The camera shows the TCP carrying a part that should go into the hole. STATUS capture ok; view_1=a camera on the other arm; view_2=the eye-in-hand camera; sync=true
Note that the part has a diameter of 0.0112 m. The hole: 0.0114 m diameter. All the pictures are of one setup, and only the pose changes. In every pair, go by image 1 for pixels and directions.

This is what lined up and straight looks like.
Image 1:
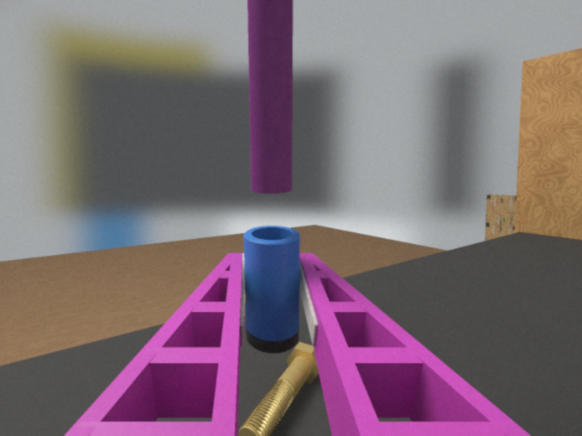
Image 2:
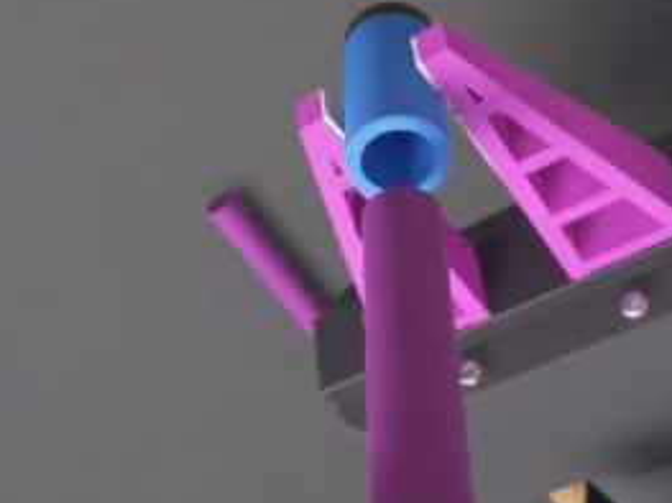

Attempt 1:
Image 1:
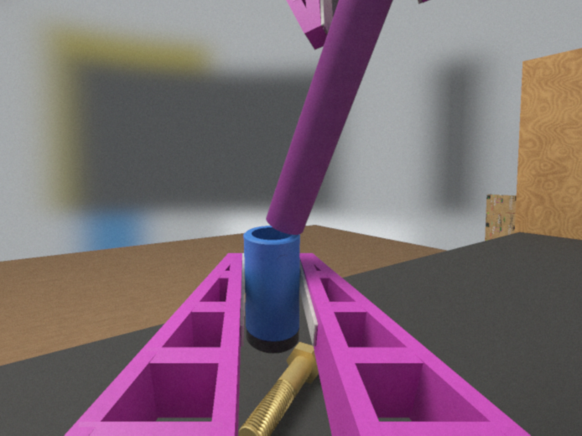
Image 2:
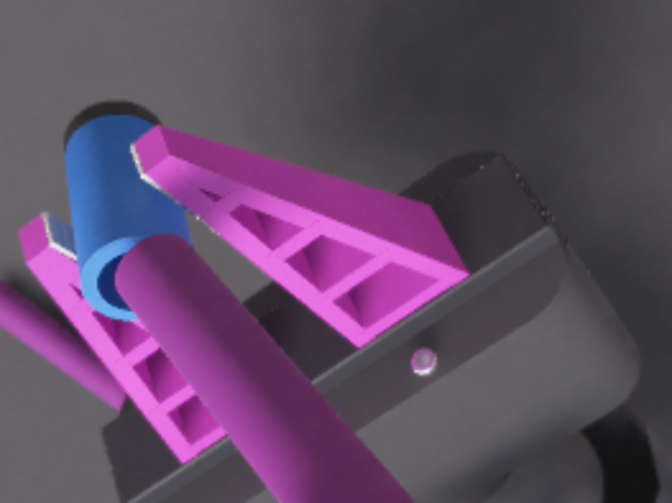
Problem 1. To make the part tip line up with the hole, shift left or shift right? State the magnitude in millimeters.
left, 3.7 mm
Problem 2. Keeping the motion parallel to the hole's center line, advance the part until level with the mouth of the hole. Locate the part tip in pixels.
[284, 230]
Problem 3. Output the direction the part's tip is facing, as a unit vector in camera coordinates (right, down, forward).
[-0.27, 0.90, 0.35]

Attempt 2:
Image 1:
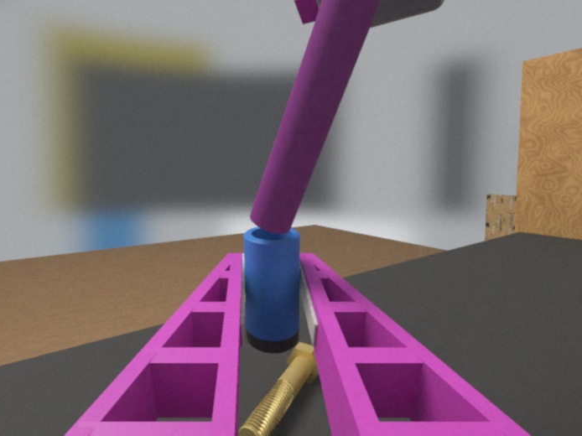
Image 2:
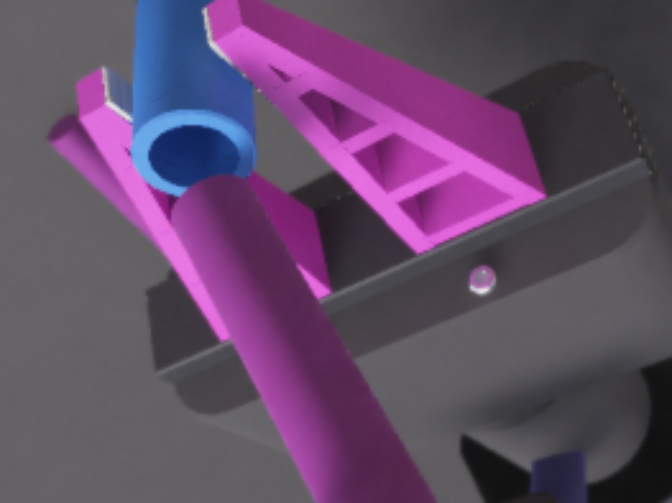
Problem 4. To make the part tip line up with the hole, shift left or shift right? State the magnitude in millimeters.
right, 0.4 mm
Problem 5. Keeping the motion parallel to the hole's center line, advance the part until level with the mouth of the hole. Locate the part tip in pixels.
[270, 238]
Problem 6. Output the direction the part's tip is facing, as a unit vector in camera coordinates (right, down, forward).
[-0.29, 0.89, 0.35]

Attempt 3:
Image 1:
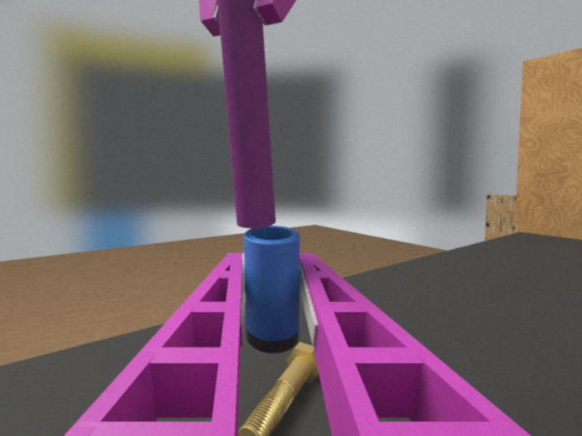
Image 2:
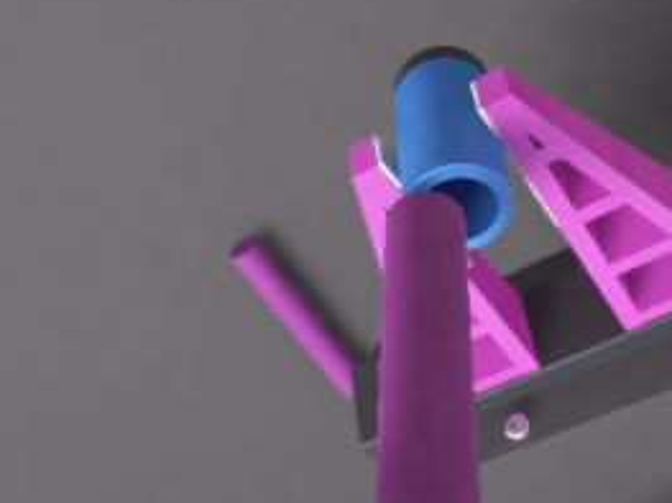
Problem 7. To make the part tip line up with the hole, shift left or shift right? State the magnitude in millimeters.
right, 4.3 mm
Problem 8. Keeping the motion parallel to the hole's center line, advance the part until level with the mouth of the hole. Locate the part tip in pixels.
[256, 230]
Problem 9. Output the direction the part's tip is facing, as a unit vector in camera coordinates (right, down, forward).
[0.08, 0.98, 0.17]

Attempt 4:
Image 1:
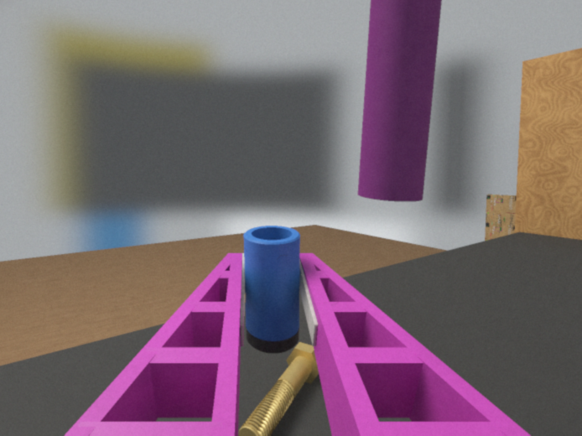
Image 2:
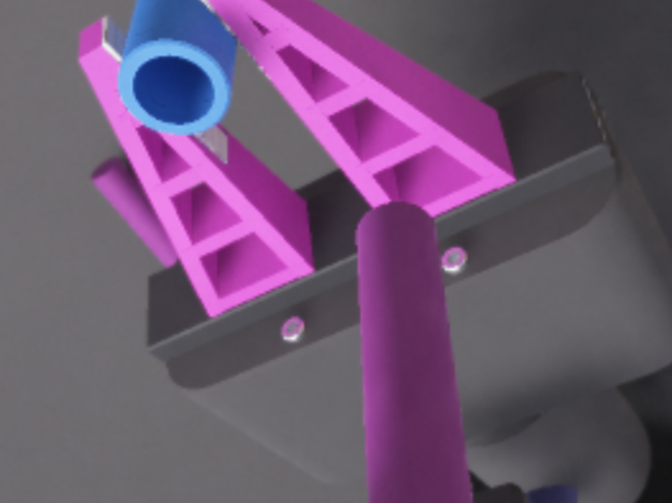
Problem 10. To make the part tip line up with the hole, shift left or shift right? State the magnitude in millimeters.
left, 25.6 mm
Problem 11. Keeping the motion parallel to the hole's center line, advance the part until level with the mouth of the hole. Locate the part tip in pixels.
[384, 274]
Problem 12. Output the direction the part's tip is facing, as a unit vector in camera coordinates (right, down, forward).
[-0.02, 0.99, 0.14]
